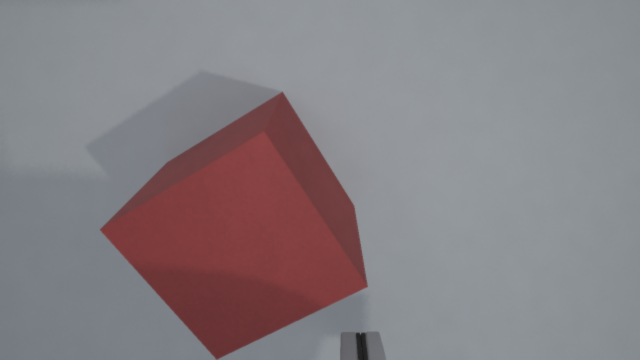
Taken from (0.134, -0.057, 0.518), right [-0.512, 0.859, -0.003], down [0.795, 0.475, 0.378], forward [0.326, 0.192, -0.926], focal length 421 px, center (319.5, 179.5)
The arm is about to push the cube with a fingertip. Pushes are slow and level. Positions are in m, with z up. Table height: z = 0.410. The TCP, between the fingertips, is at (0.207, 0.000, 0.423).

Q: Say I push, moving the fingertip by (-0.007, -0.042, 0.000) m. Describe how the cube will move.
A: It slides, and turns clockwise by about 25° (seen from above).

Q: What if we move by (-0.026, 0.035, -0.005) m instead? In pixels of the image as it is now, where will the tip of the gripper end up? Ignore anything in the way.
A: (503, 326)
